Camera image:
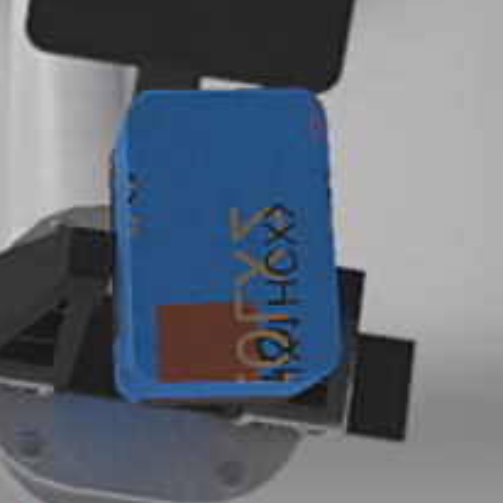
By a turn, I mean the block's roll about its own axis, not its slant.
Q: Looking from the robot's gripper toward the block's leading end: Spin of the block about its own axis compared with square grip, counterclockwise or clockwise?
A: Clockwise
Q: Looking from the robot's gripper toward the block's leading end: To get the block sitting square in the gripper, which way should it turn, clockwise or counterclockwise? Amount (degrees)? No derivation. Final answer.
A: Counterclockwise, 9.8°
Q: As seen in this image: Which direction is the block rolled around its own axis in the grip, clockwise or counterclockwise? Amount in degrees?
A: Counterclockwise, 9.8°
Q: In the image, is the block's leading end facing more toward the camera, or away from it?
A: Toward
